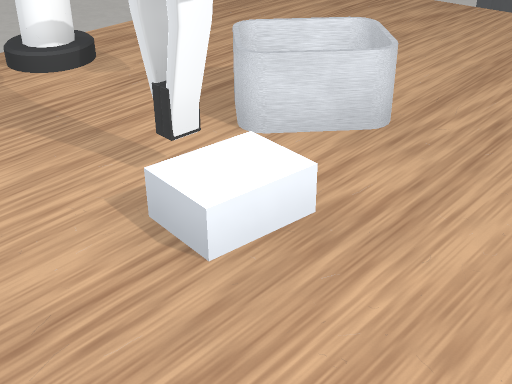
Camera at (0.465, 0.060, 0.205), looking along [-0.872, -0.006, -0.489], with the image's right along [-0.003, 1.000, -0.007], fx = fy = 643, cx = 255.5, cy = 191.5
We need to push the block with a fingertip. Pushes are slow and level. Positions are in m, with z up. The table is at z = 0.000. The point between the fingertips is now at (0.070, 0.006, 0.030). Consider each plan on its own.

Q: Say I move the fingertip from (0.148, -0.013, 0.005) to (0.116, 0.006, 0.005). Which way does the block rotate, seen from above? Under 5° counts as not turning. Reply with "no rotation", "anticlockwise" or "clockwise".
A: clockwise

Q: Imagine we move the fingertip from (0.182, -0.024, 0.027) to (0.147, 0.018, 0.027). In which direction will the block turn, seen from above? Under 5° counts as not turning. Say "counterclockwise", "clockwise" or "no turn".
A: no turn

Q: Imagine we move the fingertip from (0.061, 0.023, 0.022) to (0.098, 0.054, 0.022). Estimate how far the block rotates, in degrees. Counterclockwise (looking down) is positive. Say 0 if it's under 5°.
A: -20

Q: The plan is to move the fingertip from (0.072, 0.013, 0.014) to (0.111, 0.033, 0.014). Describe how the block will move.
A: It slides along with almost no turn.

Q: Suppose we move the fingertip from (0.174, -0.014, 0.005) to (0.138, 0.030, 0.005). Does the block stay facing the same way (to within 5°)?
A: Yes

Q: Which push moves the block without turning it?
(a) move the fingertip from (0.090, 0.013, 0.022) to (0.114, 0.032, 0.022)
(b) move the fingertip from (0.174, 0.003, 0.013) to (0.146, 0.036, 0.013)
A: (a)

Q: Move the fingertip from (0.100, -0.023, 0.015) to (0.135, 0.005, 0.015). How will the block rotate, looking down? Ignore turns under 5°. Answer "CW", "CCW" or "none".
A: CCW

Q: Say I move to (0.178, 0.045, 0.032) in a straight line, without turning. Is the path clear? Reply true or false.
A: false

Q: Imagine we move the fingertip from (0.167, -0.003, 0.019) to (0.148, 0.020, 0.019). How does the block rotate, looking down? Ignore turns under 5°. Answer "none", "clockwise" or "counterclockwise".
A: none

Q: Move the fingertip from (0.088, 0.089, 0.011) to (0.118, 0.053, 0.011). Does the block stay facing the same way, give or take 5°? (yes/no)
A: yes

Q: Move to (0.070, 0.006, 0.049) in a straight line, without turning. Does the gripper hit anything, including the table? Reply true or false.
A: false
